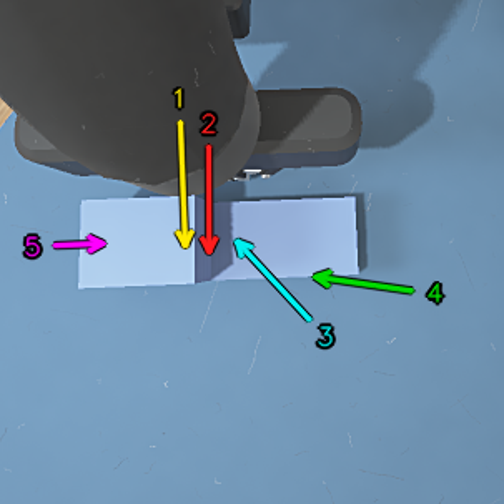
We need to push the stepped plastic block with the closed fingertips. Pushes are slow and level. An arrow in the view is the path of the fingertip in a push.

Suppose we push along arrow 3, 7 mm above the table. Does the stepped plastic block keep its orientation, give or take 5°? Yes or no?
No
